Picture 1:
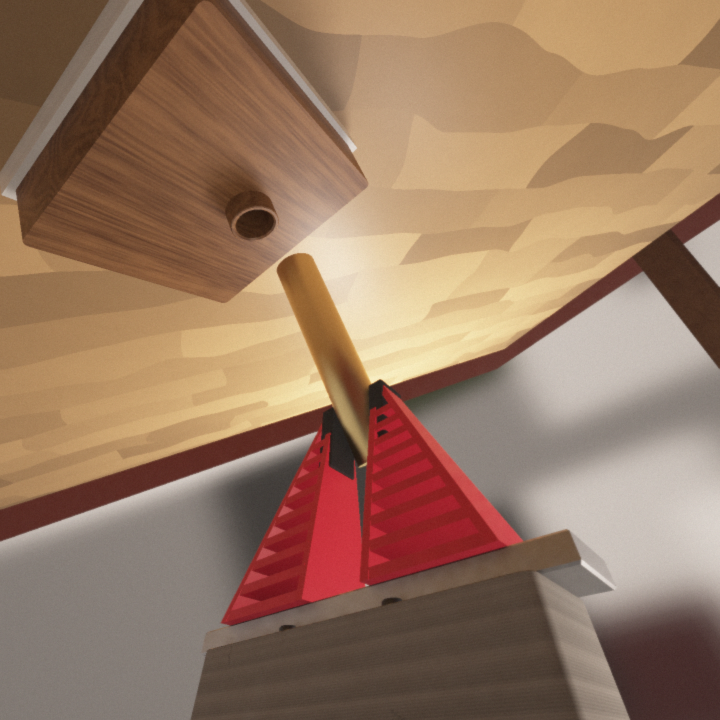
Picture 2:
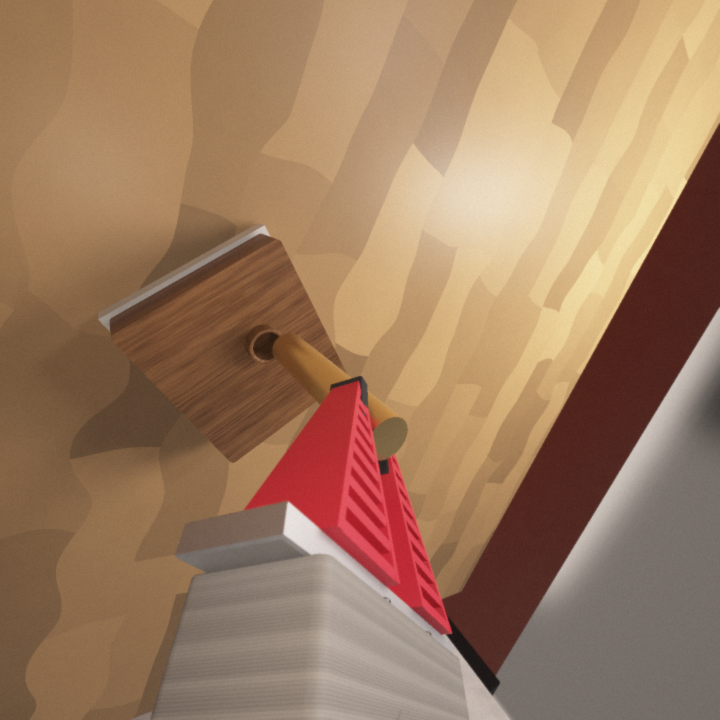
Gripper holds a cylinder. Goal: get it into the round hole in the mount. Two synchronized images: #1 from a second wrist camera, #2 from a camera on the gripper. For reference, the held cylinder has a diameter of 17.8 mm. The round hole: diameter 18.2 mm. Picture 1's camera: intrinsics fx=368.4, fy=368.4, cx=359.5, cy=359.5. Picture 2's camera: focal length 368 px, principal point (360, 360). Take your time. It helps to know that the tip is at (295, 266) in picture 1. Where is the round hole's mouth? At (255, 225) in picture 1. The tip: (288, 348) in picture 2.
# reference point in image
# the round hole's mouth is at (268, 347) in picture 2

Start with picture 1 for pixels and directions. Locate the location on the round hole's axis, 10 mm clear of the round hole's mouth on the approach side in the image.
(262, 241)
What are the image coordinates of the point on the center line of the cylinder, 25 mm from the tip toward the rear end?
(315, 311)
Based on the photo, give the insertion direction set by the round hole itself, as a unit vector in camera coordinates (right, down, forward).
[-0.39, -0.87, 0.31]
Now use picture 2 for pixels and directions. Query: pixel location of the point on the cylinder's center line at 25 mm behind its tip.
(307, 366)
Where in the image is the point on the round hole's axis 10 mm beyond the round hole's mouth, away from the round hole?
(274, 353)
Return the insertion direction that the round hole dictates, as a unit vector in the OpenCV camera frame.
[-0.54, -0.39, 0.75]
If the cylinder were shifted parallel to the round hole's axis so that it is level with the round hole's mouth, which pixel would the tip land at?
(269, 331)
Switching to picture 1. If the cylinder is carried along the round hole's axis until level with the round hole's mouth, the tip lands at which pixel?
(276, 220)
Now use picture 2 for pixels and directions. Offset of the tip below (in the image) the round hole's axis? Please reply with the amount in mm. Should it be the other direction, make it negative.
-9.8
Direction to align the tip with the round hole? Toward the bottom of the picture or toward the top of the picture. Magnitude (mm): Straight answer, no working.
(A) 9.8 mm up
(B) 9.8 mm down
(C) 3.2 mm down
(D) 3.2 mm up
B
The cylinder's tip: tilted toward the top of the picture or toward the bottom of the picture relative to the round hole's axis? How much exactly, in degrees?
down, 1°
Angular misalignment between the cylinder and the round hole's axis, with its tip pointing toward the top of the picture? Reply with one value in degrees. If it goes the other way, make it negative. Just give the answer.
-1
